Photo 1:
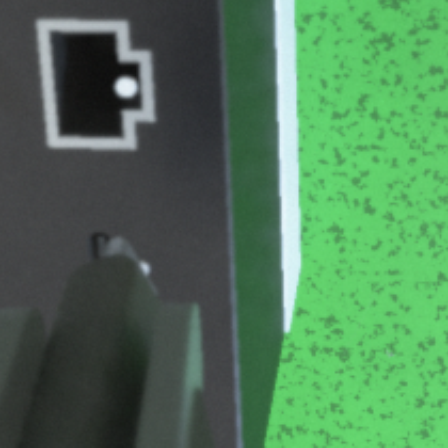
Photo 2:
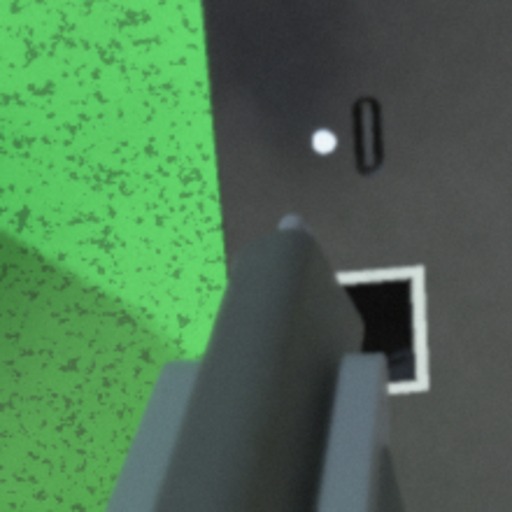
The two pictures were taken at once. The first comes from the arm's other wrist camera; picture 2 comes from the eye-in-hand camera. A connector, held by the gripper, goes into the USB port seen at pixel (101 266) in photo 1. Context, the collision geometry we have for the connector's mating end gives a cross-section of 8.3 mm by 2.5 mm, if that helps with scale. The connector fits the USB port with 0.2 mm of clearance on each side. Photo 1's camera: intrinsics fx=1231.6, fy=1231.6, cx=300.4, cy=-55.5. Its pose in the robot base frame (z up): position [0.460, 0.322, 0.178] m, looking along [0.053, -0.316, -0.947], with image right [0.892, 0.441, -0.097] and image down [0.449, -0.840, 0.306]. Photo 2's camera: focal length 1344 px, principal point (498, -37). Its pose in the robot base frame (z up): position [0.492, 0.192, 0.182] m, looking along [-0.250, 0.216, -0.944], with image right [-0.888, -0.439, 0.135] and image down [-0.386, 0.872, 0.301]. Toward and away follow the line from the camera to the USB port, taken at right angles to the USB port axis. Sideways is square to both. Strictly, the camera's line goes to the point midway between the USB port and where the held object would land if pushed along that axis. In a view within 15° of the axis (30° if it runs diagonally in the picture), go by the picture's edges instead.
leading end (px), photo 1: (131, 270)
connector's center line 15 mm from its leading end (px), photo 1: (113, 364)
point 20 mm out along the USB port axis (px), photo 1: (49, 383)
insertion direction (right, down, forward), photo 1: [0.10, -0.31, 0.95]
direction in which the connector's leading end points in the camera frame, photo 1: [-0.02, -0.31, 0.95]
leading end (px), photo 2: (309, 251)
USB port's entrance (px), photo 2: (368, 137)
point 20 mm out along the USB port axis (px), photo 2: (378, 239)
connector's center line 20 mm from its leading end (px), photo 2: (278, 385)
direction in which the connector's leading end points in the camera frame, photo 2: [-0.02, -0.31, 0.95]
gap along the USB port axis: 10 mm
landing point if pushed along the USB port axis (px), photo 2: (308, 199)
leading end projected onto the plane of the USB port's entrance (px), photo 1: (152, 219)

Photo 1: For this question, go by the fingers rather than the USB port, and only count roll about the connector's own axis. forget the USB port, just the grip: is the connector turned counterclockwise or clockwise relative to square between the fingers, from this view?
counterclockwise

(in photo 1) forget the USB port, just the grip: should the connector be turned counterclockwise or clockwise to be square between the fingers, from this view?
clockwise

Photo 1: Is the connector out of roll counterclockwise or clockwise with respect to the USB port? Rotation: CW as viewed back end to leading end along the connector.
counterclockwise

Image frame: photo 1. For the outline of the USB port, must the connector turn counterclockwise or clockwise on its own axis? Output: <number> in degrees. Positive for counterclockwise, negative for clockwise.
-23

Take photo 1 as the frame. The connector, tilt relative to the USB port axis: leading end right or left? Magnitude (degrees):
left, 6°

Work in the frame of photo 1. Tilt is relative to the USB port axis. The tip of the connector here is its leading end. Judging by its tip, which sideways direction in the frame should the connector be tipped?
Right

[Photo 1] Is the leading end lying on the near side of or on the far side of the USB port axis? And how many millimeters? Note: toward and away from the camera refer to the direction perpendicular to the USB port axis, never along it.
near side, 8 mm

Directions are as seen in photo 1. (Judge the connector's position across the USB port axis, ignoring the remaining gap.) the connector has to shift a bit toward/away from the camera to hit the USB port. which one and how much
away, 8 mm

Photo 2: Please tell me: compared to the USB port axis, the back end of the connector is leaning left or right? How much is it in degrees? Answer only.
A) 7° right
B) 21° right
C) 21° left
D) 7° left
D

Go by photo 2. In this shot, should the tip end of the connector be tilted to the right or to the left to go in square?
It should be tilted to the left.
